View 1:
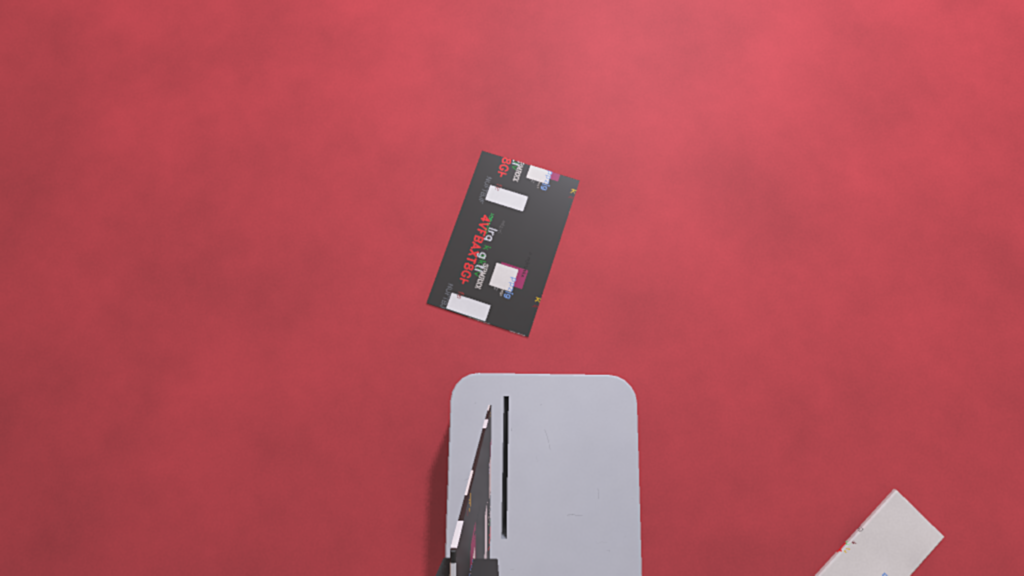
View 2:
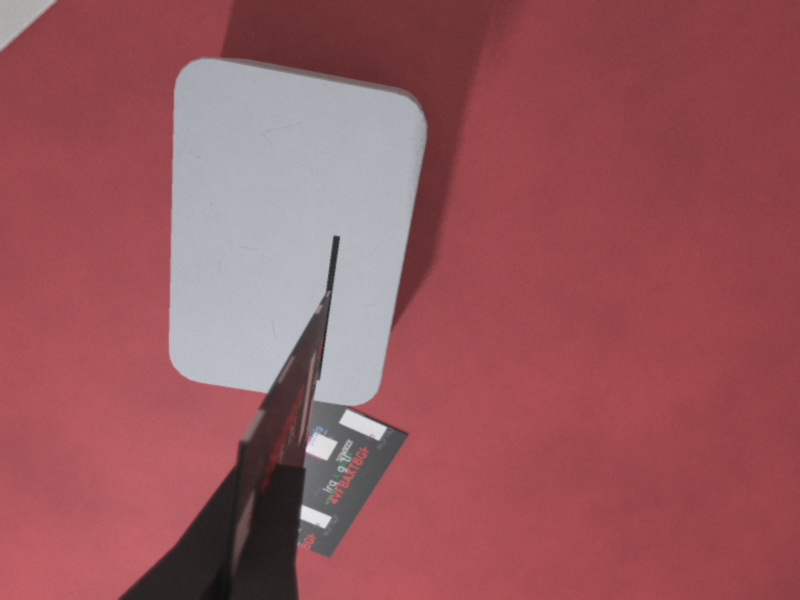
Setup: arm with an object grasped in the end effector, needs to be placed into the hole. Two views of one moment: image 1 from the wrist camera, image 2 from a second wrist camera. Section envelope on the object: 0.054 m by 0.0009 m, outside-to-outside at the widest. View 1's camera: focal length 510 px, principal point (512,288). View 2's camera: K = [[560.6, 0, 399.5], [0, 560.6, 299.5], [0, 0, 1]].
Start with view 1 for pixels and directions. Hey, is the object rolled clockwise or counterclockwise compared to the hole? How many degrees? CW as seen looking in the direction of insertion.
0°
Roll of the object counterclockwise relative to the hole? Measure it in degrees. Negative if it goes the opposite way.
0
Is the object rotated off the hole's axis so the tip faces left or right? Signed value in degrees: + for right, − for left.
0
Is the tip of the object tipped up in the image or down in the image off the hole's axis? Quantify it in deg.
up, 11°
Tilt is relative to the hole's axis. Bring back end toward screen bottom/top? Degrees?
Toward screen top, 11°
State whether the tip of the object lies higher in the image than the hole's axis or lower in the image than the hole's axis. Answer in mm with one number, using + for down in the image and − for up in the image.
0
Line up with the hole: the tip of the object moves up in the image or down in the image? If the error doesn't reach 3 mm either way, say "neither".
neither
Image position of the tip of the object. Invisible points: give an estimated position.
(489,491)
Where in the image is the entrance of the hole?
(505,465)
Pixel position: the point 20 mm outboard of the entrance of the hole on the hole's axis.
(503,474)
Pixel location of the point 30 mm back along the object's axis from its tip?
(481,540)
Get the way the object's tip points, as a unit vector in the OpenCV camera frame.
[0.02, -0.01, 1.00]
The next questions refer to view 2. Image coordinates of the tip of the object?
(313,388)
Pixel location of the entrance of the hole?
(326,311)
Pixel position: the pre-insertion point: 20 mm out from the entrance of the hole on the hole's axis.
(317,337)
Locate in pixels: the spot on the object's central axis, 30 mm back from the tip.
(295,439)
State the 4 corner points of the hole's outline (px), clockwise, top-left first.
(333,235), (340,236), (320,380), (313,379)
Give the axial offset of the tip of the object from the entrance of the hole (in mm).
49 mm
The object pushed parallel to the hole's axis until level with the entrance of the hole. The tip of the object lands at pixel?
(335,313)
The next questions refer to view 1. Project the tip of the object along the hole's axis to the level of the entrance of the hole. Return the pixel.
(496,465)
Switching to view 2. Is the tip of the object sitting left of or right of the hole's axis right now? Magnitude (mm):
right, 3 mm
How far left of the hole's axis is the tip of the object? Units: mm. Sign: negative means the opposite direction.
-3
